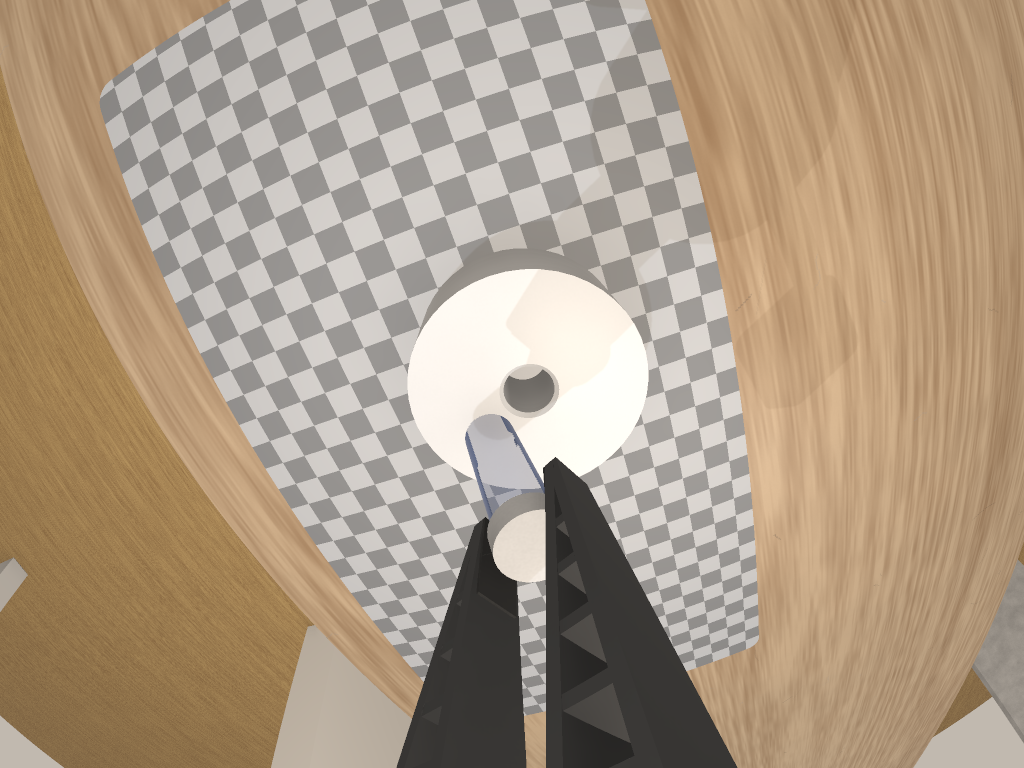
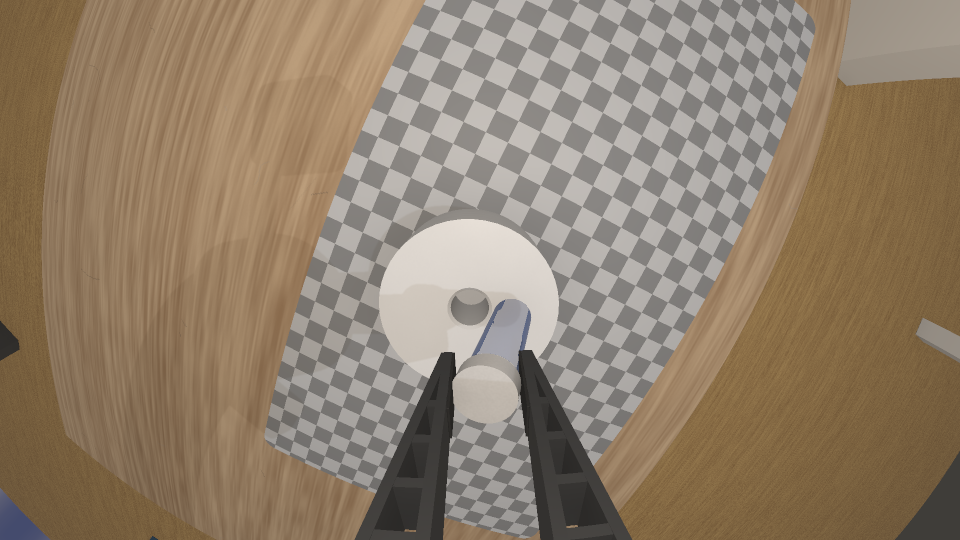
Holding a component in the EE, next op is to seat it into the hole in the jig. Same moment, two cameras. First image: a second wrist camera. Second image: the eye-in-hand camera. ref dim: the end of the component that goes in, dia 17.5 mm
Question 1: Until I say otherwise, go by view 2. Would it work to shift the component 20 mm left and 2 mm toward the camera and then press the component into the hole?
No. Swing the component's tail end 11° right, pivoting on its tip. Then make that move, and slide it straight in.

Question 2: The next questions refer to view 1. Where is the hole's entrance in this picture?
x=529, y=391

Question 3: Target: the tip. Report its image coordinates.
x=489, y=436

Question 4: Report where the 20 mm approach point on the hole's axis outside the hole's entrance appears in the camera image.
x=534, y=418

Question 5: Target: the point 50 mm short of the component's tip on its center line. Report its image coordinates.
x=519, y=508

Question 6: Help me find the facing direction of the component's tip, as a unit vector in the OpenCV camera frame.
[-0.22, -0.28, 0.93]

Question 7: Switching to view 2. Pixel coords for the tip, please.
x=512, y=316

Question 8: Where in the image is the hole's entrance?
x=469, y=309

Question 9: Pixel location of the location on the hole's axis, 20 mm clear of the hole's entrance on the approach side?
x=468, y=325

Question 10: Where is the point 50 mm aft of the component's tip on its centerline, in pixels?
x=494, y=367

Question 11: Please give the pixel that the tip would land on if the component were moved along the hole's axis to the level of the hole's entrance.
x=511, y=310

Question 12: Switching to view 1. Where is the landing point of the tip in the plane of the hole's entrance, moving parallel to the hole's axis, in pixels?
x=489, y=425

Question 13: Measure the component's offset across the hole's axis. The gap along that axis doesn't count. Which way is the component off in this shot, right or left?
It's off to the left.

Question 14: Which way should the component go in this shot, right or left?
It should go right.
